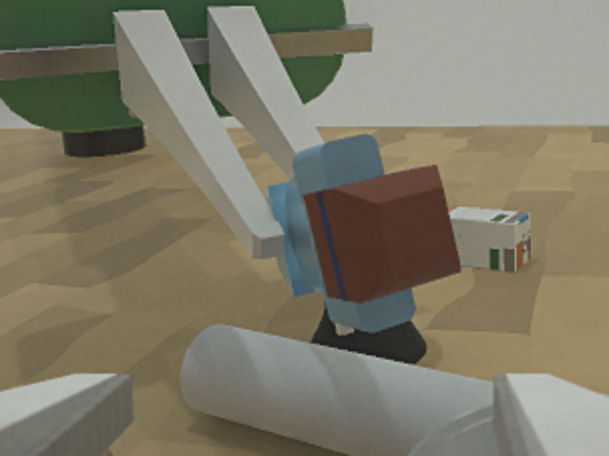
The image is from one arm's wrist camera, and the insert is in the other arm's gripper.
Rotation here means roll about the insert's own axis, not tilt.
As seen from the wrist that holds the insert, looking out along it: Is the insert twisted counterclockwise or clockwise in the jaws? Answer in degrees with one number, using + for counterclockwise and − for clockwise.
-4.3
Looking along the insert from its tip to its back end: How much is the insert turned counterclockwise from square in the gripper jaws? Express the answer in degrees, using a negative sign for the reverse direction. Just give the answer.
4.3
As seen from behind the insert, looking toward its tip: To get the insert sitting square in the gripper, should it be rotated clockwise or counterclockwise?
counterclockwise
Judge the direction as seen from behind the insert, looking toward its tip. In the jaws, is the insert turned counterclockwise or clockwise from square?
clockwise
